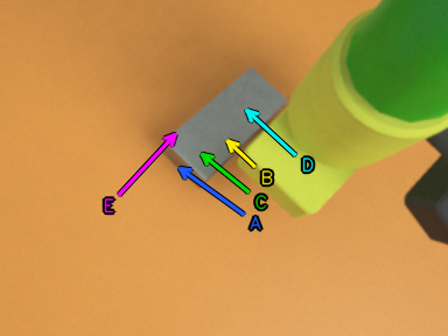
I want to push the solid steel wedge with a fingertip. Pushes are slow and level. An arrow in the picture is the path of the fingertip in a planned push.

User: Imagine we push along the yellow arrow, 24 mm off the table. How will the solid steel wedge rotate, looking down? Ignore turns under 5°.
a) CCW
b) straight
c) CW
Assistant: b
